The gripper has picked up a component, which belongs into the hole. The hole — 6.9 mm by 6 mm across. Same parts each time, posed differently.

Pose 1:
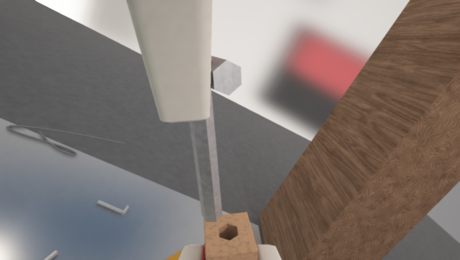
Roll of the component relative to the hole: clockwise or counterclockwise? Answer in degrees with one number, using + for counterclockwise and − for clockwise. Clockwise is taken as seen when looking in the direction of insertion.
20.4
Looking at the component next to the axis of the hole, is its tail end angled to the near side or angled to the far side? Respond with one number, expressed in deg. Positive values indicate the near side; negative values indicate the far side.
1.5
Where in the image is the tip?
(212,216)

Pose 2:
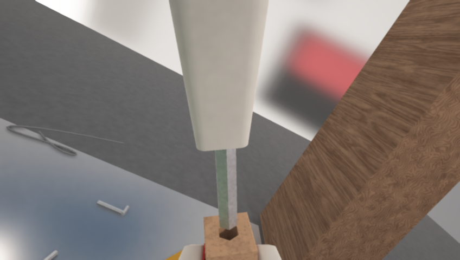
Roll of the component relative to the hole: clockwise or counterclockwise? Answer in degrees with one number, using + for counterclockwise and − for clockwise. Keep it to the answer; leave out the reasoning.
0.0
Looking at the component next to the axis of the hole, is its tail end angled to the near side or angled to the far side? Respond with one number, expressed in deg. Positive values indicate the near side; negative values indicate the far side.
0.0
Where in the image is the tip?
(228,223)

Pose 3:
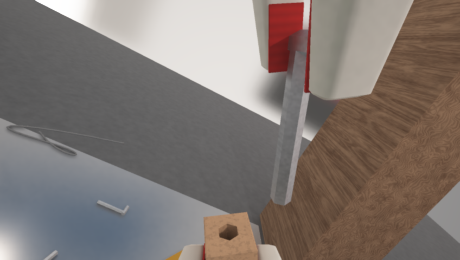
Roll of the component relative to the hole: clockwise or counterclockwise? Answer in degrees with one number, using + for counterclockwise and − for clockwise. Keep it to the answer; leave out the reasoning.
3.8
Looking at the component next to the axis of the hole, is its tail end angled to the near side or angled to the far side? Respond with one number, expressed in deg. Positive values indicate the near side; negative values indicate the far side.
-2.4
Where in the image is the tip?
(280,199)

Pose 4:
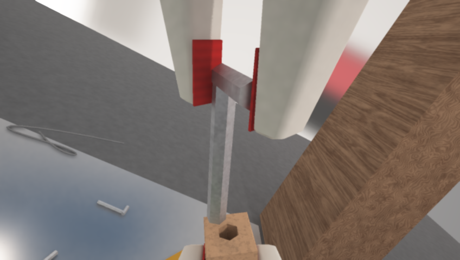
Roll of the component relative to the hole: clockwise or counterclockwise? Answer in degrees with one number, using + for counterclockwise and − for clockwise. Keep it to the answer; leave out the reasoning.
12.8
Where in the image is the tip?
(216,218)

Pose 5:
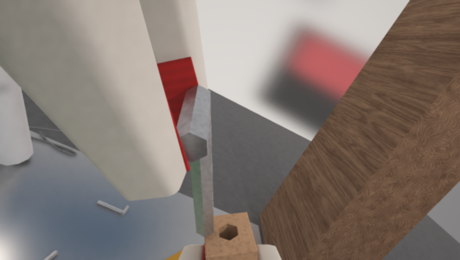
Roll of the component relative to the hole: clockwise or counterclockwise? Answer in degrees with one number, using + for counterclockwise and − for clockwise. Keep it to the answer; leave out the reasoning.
-5.6
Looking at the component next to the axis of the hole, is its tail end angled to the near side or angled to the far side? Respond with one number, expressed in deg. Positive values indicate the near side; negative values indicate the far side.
10.1
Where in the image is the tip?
(205,229)

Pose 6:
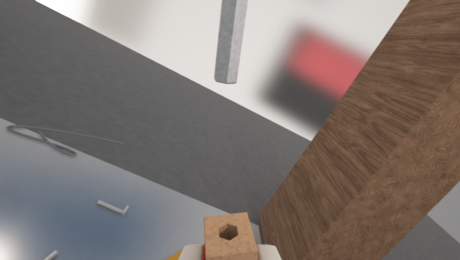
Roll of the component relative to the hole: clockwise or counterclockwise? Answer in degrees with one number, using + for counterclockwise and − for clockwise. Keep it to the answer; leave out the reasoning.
0.0
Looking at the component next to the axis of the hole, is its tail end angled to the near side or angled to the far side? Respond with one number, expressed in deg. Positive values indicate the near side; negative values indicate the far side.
-0.8
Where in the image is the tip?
(224,81)

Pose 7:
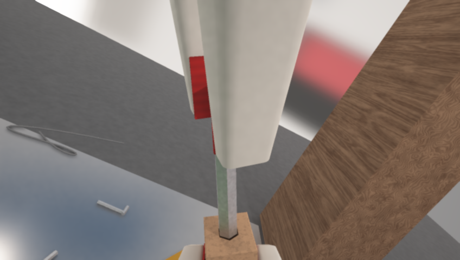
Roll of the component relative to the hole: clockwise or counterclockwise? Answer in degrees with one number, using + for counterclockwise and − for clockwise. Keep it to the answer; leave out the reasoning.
0.0
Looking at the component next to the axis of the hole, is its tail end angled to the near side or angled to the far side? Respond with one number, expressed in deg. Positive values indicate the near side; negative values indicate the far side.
-0.1
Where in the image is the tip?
(227,231)

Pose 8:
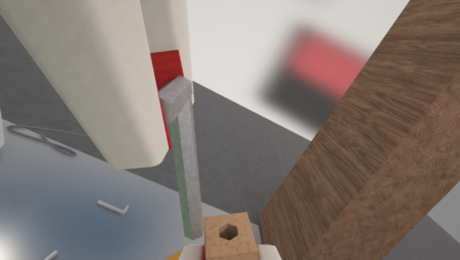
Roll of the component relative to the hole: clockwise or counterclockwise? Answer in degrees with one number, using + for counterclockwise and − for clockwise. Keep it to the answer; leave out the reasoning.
-9.6
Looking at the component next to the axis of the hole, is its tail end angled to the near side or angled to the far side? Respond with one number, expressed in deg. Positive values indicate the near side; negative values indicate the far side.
-0.4
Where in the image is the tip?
(194,233)
